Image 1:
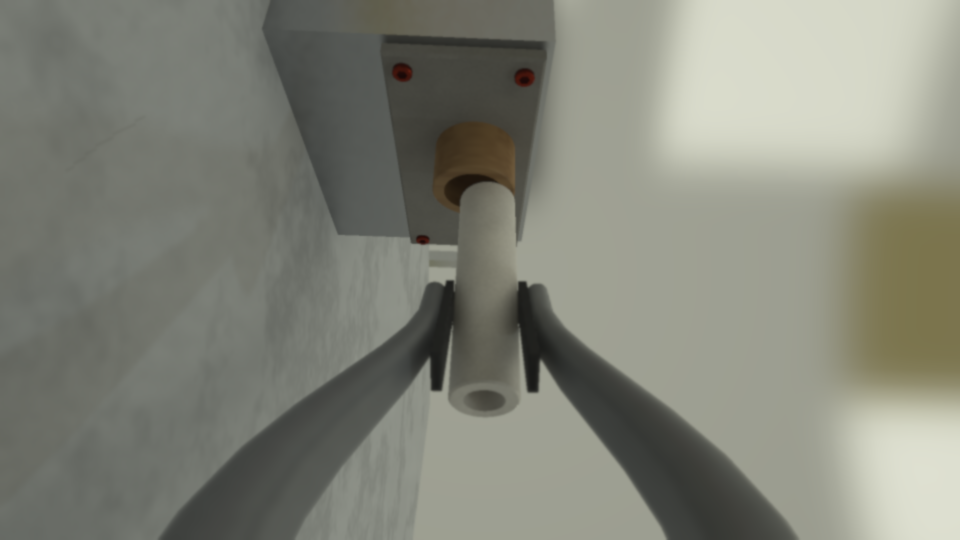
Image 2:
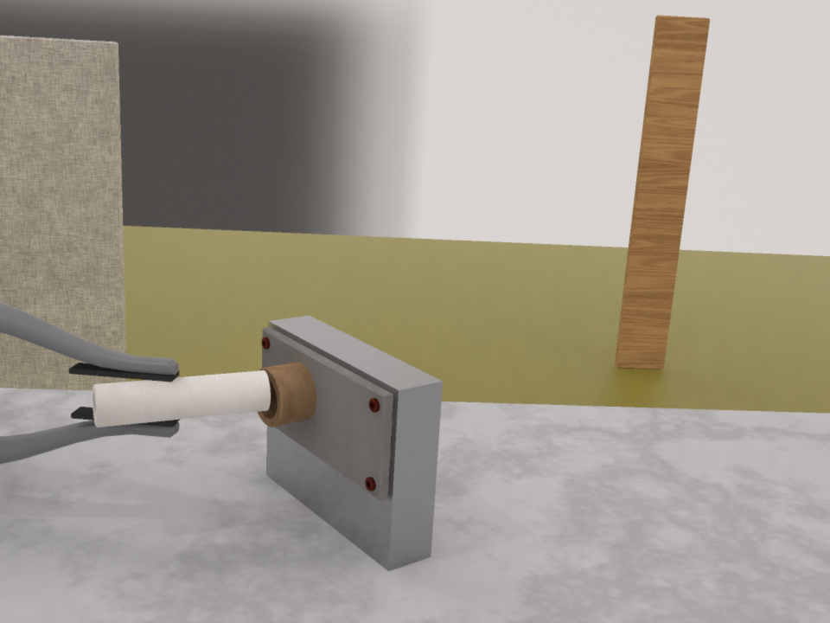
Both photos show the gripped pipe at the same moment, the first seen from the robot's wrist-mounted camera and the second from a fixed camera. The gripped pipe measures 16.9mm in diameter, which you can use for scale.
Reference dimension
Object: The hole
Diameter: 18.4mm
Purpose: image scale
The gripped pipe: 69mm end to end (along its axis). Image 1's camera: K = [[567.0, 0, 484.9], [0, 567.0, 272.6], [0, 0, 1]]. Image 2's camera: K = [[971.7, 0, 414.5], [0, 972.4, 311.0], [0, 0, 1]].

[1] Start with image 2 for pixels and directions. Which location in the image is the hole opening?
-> (266, 397)

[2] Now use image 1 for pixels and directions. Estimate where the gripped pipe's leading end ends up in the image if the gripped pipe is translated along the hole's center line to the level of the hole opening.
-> (487, 197)

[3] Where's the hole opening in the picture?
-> (473, 192)

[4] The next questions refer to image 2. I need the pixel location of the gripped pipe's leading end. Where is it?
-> (265, 390)

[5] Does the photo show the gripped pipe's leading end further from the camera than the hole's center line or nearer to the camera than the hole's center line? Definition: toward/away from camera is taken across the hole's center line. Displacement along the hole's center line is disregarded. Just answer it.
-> Nearer

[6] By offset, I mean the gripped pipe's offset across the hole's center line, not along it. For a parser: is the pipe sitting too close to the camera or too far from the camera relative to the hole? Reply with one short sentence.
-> It is too close to the camera.

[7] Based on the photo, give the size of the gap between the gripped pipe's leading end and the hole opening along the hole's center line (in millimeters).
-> 2.1 mm

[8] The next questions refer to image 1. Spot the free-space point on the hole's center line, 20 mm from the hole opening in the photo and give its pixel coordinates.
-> (471, 248)

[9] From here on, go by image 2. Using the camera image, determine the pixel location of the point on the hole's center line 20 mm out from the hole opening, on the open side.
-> (223, 406)

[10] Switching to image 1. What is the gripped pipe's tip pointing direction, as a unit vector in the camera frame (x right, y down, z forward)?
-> [0.01, -0.75, 0.67]

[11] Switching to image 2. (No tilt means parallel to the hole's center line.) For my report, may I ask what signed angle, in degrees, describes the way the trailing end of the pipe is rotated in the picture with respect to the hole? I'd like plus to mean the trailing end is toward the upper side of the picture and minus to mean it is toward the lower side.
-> +5°

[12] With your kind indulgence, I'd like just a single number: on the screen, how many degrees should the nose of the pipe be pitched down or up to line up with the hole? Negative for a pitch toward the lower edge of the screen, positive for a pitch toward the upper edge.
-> +5°

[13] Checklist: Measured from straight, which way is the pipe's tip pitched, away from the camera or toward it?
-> The tip is pitched 13° toward the camera.

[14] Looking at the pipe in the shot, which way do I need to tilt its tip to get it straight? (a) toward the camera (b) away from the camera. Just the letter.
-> b

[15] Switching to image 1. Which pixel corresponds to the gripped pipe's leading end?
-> (487, 203)

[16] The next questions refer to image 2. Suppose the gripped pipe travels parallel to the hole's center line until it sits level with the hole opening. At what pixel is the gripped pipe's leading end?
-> (269, 389)

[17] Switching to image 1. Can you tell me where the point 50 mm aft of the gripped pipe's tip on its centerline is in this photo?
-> (485, 335)

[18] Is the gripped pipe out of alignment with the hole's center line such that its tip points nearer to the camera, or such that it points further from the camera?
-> Further
